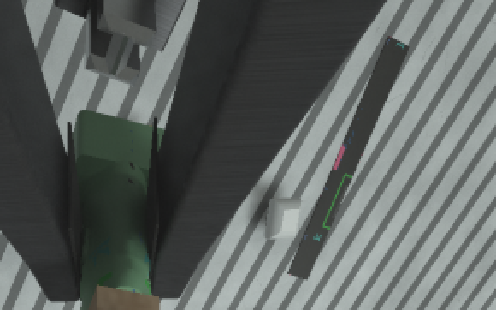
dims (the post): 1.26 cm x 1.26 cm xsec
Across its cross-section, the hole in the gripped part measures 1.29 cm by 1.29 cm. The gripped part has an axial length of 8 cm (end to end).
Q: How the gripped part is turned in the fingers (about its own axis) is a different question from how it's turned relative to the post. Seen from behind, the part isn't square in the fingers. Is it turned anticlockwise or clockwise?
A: clockwise
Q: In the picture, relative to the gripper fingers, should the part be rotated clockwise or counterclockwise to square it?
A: It should be rotated counterclockwise.
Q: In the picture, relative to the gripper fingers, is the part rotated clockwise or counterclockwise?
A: It's rotated clockwise.
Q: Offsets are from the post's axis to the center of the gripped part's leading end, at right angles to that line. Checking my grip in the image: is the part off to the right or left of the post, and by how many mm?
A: Left, 2 mm
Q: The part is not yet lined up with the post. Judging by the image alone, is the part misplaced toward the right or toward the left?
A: Toward the left
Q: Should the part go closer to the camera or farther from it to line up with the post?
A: Closer
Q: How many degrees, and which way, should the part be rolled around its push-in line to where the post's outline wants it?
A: 5° clockwise.
